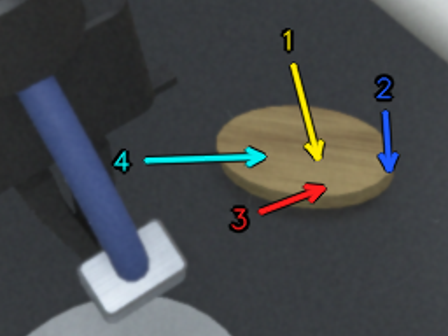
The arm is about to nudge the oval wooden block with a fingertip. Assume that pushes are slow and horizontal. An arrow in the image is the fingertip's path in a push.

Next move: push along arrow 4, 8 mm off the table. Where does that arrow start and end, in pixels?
From (146, 160) to (262, 156)

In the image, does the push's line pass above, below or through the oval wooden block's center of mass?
Through it

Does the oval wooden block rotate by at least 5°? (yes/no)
no
